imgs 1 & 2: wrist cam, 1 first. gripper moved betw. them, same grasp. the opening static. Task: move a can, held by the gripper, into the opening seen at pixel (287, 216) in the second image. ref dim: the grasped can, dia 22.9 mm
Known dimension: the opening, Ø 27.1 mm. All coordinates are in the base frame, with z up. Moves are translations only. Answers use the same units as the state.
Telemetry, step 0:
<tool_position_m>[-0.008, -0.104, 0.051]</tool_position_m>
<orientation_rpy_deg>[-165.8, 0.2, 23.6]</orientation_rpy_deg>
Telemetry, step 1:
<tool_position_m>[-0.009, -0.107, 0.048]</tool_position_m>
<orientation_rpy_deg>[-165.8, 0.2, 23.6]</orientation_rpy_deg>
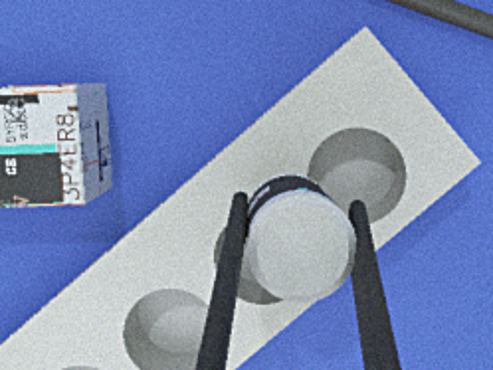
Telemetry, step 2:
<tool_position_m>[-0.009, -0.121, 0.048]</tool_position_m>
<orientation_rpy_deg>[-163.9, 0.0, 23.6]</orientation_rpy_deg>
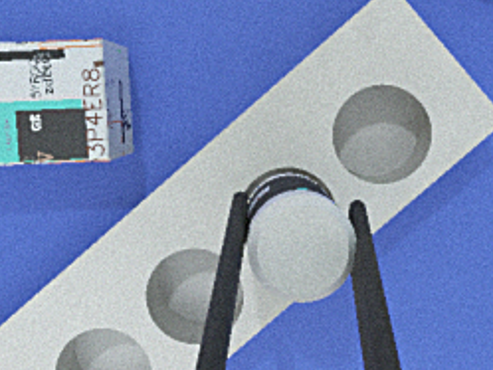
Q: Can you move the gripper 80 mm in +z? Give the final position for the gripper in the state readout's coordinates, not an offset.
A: [-0.009, -0.121, 0.128]
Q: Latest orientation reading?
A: [-163.9, 0.0, 23.6]
